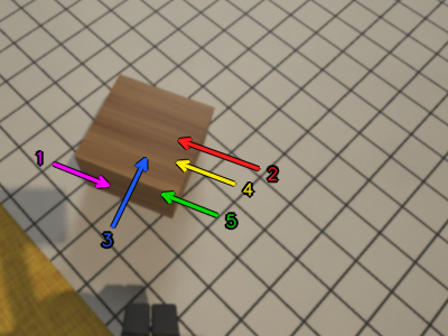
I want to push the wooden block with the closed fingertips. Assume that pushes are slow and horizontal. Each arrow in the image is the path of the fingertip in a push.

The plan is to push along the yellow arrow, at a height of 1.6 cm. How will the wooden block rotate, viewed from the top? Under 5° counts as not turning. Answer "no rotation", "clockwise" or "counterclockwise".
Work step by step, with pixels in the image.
The push goes from (233, 183) to (178, 162).
In the image, it goes mostly left.
The center of mass is at (146, 148).
The push's line passes through the center of mass.
Pushing left, through the center of mass, slides it with almost no turn.
Answer: no rotation
